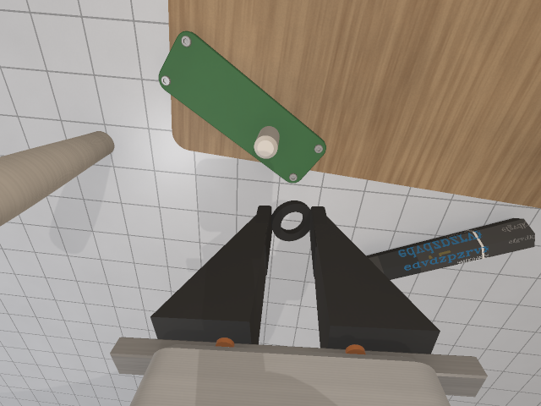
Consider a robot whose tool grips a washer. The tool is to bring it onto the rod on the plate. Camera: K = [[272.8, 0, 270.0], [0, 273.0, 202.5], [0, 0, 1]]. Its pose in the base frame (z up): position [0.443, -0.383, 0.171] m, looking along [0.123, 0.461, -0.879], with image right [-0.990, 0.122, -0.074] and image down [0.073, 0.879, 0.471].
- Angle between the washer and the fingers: 19°
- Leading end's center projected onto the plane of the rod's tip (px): (291,207)
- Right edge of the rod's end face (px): (273,149)
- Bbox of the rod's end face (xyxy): [257, 140, 273, 156]
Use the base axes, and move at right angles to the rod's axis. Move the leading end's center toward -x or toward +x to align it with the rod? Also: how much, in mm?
+x, 10 mm
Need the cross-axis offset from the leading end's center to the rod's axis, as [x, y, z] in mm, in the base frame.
[10.3, -37.1, 0.0]
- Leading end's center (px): (290,219)
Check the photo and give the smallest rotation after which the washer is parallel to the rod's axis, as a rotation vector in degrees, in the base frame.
[2, 19, 0]
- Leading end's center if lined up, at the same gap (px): (263,156)
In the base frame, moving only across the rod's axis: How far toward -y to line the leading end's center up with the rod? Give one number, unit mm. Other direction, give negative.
+37
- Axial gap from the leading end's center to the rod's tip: 13 mm
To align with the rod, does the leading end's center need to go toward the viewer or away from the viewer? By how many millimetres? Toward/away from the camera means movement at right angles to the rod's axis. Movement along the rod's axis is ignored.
Toward, 34 mm
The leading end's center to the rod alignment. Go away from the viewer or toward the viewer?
Toward
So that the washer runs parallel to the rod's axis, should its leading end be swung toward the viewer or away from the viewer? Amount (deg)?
Toward, 2°
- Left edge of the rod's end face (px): (257,147)
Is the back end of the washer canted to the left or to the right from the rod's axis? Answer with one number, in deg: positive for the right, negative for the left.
+19
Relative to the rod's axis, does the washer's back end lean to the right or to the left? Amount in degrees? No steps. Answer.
Right, 19°
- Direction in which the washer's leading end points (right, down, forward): [-0.25, -0.46, 0.85]
